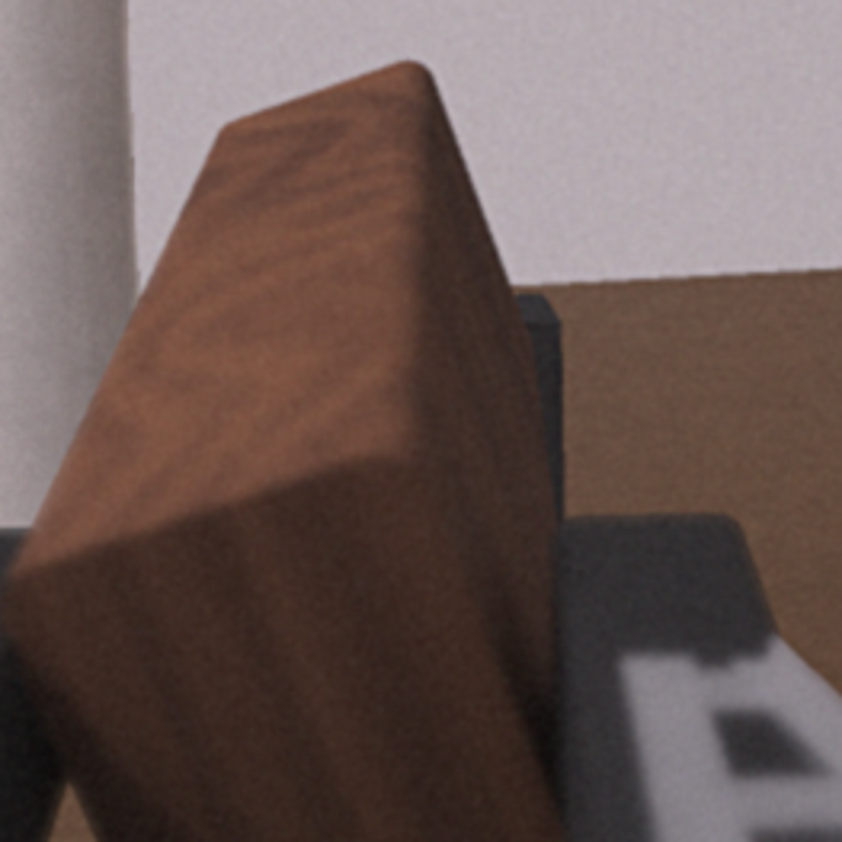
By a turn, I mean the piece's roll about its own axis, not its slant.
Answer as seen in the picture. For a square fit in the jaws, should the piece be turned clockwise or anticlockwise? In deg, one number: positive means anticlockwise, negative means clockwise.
-18.3
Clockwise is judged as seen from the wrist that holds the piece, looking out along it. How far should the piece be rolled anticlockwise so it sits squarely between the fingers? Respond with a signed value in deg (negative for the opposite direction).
-18.3
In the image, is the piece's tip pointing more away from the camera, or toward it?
away
